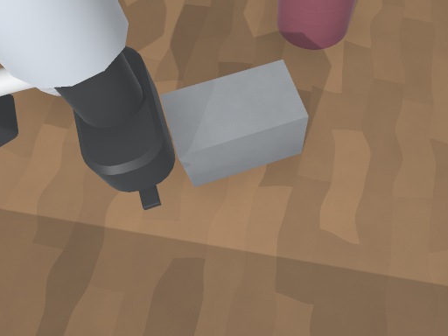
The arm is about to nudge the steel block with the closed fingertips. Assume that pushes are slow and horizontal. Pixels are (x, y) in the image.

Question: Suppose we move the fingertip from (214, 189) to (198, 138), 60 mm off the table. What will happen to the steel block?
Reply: It slides, and turns clockwise by about 15° (seen from above).
